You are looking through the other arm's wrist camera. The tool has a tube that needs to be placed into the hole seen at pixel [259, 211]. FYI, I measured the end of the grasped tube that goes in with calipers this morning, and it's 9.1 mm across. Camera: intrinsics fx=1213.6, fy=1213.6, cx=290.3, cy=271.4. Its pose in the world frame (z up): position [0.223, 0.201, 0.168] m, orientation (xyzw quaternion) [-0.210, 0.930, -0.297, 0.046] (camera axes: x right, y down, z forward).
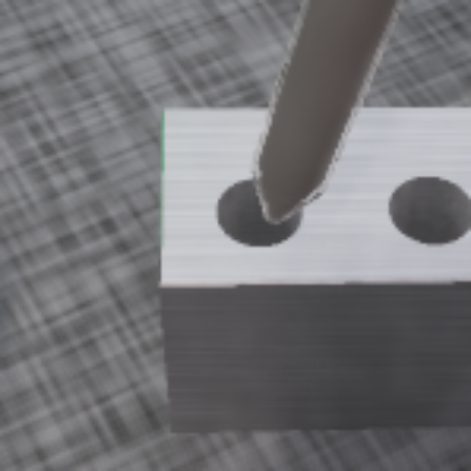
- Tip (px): [273, 216]
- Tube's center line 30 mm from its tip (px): [342, 29]
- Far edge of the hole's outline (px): [260, 178]
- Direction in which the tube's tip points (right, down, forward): [-0.24, 0.58, 0.78]

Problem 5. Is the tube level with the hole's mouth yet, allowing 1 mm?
No
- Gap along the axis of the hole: 14 mm
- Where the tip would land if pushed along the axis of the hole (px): [270, 282]
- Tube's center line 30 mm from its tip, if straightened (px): [282, 29]

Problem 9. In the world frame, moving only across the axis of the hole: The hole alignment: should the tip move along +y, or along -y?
-y

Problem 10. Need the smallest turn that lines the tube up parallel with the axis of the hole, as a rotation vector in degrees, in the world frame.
[-6, 10, 0]

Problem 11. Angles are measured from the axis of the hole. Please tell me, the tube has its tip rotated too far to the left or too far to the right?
Too far to the left.

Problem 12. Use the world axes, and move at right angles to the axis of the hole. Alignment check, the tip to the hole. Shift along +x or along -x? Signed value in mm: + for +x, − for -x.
6

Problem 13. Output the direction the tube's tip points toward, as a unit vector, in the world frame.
[0.17, 0.11, -0.98]

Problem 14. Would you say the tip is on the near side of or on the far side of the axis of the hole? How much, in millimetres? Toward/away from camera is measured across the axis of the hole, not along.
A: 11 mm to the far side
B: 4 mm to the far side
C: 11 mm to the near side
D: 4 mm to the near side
C

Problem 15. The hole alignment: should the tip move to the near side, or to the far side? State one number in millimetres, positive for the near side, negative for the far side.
-11
